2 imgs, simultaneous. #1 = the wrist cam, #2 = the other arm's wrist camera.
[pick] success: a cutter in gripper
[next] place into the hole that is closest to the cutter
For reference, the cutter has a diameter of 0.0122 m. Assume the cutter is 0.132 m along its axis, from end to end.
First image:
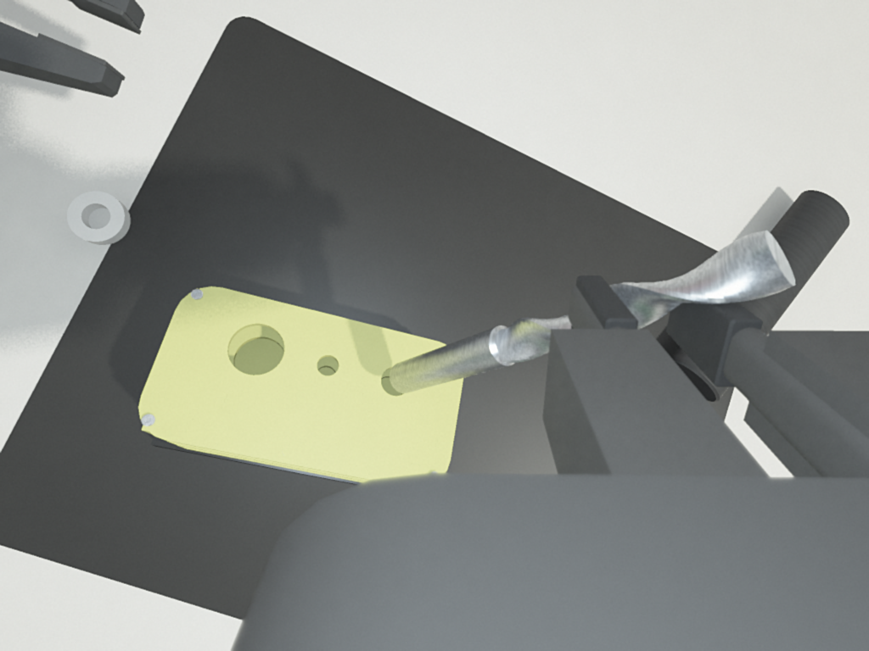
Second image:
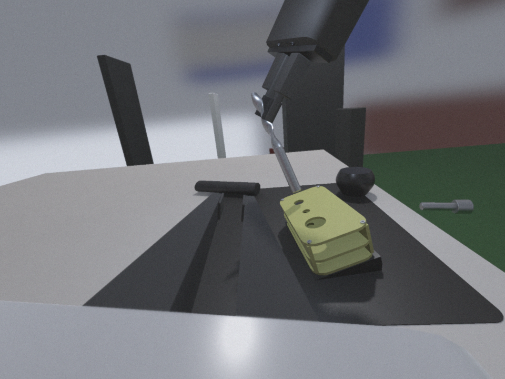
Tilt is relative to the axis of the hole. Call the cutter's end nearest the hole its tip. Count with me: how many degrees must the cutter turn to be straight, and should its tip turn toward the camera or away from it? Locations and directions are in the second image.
21 degrees, away from the camera.
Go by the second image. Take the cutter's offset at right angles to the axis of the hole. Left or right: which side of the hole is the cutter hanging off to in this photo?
right
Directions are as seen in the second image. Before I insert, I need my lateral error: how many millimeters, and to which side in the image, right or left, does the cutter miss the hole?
2 mm, right
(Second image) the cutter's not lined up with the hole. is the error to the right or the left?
to the right
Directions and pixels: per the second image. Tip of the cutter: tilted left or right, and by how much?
Right by 6°
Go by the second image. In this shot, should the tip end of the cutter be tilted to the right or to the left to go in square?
It should be tilted to the left.
